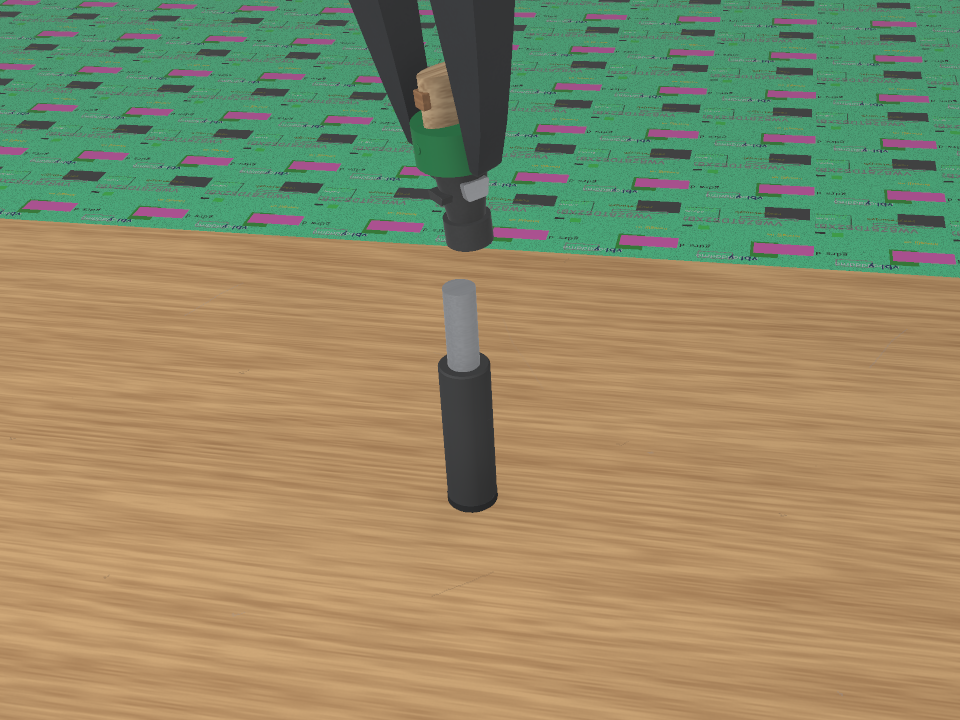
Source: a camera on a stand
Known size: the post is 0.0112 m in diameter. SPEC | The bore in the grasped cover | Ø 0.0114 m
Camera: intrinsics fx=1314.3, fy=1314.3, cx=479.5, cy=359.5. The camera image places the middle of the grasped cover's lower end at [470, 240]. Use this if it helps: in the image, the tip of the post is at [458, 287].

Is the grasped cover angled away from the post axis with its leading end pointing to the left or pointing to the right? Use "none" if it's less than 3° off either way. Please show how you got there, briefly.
Leading end at [470, 240]
50 mm back along its center line: [450, 96]
If it were straight, that would be at [461, 95]
The difference has a component of 10.8 px to the left
At about 3.28 px/mm, that's 10.8 / 3.28 = 3.3 mm
Its upper end leans asin(3.3 / 50) = 4° that way, so its leading end points to the right
Answer: right

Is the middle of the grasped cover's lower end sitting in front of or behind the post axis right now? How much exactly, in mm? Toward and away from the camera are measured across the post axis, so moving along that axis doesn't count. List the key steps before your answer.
Leading end at [470, 240], post at [458, 287]
Gap along the axis ≈ 15.5 mm
Pushed straight on, it lands at [472, 281]
Its miss has a component of 4.7 px away from the viewer
Scale that way ≈ 1.52 px/mm
Offset = 4.7 / 1.52 = 3.1 mm
Answer: behind, 3.1 mm

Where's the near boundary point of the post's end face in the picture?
[459, 295]

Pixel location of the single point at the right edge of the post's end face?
[475, 286]

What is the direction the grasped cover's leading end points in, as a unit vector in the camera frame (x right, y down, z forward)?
[0.11, 0.83, 0.55]
